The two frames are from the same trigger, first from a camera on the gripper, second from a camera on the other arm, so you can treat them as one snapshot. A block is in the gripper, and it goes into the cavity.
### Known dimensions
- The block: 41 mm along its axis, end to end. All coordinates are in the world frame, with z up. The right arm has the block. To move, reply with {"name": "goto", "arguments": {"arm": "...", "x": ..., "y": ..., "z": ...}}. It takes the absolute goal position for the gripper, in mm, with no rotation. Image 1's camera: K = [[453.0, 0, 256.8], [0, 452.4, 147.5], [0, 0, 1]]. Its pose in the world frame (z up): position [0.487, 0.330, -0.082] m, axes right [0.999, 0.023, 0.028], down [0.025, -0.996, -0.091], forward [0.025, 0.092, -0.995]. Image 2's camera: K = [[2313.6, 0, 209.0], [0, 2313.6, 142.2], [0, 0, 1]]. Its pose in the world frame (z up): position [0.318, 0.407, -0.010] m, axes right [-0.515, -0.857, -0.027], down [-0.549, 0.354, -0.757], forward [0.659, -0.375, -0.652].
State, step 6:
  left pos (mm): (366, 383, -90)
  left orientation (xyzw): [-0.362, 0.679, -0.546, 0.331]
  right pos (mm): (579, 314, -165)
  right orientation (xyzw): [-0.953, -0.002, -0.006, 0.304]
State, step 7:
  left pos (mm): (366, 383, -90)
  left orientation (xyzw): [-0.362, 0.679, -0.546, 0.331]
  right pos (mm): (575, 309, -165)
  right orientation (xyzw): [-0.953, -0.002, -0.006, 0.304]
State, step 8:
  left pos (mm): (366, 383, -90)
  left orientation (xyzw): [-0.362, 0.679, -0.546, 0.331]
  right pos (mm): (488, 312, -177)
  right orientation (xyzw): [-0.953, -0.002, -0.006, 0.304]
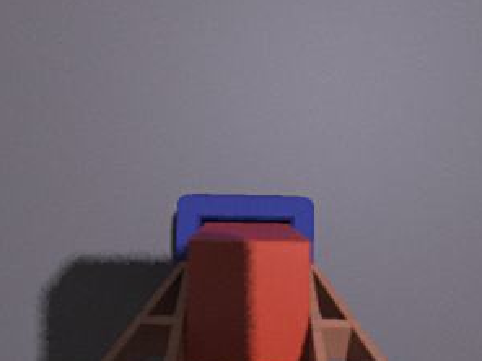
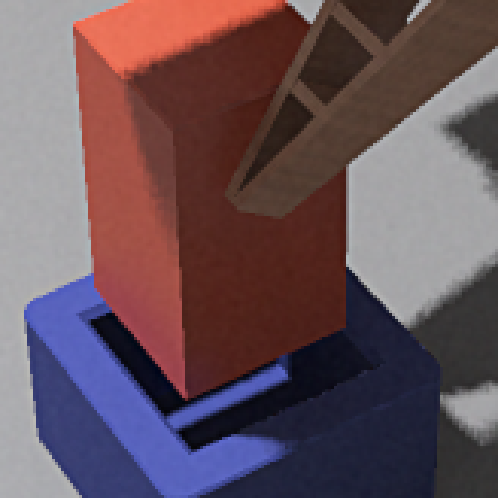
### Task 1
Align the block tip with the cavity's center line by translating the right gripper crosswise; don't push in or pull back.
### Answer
{"name": "goto", "arguments": {"arm": "right", "x": 487, "y": 311, "z": -177}}
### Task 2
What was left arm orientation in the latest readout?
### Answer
[-0.362, 0.679, -0.546, 0.331]
